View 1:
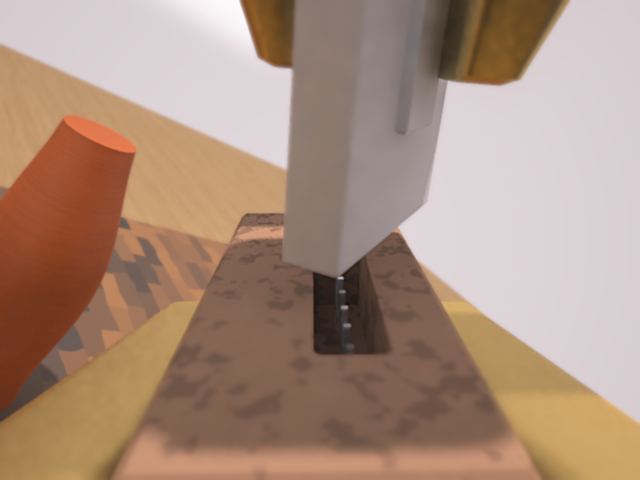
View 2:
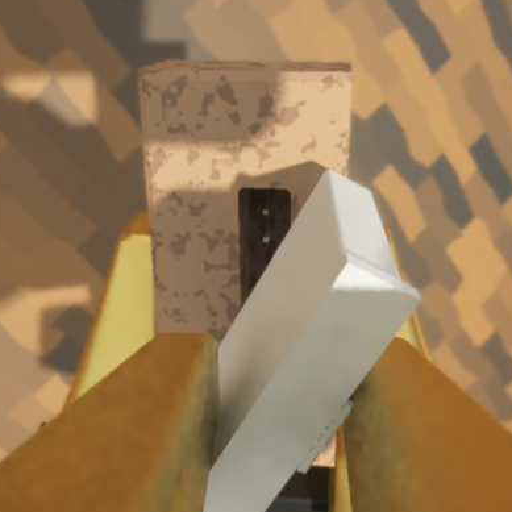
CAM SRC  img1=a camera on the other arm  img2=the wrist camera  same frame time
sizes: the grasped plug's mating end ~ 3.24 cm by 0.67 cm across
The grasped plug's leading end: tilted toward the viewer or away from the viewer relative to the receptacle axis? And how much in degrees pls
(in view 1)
3° away
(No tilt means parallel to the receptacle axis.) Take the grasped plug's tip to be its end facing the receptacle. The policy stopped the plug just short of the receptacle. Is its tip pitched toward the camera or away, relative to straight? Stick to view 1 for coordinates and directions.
Its tip is pitched away from the camera.
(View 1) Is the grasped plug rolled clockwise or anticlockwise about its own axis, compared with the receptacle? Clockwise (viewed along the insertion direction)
clockwise
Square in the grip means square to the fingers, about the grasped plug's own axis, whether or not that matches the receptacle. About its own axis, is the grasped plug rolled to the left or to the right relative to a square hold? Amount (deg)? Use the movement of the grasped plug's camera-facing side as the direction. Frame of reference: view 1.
28° left
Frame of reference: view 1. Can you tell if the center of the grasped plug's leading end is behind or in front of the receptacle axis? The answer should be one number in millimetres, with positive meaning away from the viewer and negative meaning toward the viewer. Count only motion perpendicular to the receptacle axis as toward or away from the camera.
5.6
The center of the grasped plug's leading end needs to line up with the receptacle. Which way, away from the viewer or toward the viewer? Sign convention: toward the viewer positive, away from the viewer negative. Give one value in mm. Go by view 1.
5.6
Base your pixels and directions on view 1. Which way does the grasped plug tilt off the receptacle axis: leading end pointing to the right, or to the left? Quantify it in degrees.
5° left
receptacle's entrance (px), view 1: (342, 280)
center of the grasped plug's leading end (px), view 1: (368, 227)
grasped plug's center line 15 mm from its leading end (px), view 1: (383, 108)
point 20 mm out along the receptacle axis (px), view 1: (345, 112)
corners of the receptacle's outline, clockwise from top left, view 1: (312, 237), (359, 237), (394, 354), (313, 355)
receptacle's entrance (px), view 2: (265, 297)
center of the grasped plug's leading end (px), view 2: (287, 279)
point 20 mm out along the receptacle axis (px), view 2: (245, 371)
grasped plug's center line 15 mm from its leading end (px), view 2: (286, 340)
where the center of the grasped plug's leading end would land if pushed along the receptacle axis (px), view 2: (290, 265)
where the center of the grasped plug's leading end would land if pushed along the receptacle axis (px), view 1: (367, 264)
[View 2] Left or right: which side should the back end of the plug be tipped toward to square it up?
Left
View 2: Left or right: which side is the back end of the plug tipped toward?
Right
